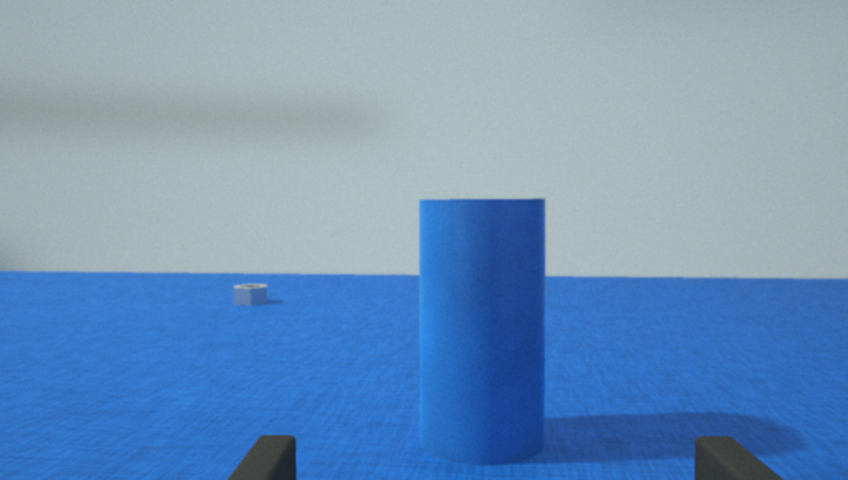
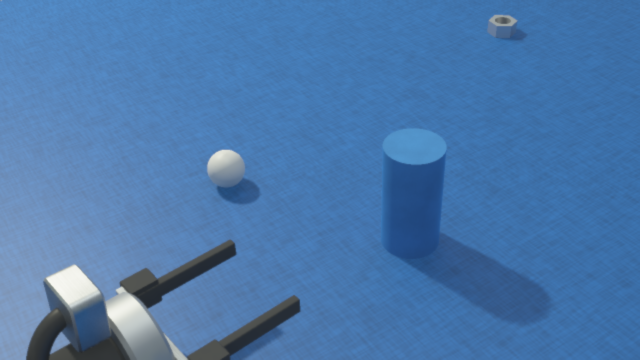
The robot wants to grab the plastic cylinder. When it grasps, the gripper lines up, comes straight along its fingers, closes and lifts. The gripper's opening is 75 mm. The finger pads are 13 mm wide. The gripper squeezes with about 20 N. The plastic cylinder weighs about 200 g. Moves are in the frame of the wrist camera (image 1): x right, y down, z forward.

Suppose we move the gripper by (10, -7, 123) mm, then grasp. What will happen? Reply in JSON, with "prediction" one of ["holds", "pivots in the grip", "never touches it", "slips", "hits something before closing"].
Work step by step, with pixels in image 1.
Open fingertips: (386, 336) and (586, 336)
Their height above the table: 51 mm
Way in: clear.
Between the pads: nothing. They close 3 mm short of it.
Answer: {"prediction": "never touches it"}
